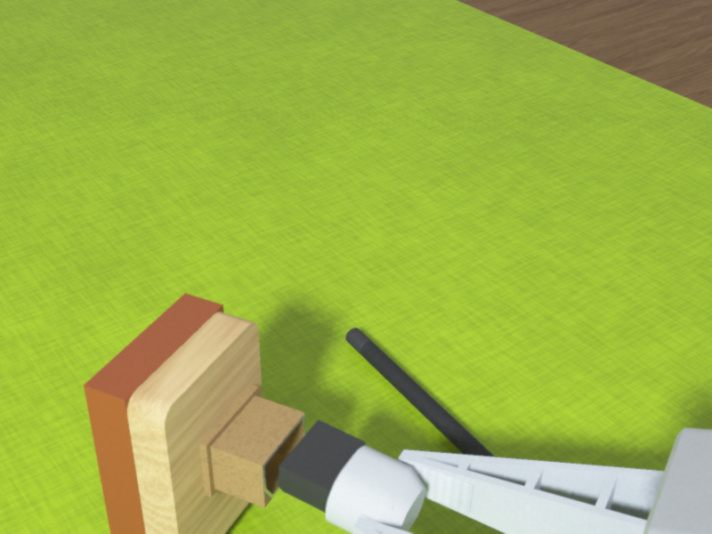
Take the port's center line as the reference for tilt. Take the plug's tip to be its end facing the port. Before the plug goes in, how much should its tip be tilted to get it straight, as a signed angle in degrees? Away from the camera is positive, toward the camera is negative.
+4°

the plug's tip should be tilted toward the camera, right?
no

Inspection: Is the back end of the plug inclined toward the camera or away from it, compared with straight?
The back end is inclined 4° away from the camera.

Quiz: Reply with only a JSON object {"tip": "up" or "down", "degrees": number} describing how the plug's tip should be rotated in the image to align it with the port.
{"tip": "down", "degrees": 6}

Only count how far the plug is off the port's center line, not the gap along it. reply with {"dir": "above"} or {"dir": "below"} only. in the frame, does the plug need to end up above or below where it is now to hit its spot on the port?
{"dir": "below"}
